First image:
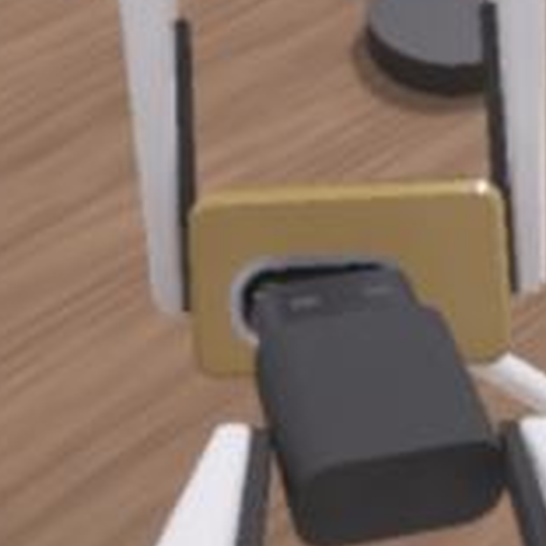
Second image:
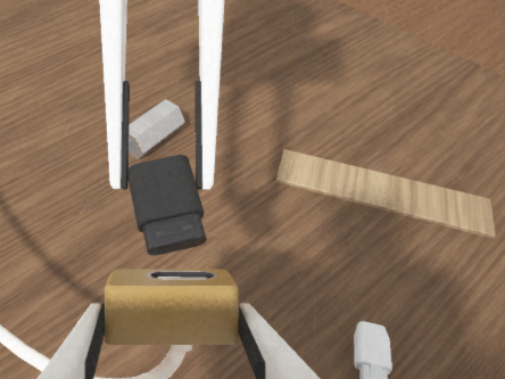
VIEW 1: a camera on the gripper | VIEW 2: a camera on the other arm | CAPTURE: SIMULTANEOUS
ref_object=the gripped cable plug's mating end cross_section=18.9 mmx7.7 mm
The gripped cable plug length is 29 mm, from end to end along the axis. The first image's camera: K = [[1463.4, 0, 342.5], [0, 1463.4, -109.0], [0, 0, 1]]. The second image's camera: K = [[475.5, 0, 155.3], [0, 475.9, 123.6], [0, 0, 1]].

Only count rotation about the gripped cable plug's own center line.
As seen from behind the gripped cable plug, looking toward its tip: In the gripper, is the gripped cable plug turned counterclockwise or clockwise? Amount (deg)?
Clockwise, 2°
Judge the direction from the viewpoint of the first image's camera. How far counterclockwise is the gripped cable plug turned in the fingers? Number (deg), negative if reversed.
-2
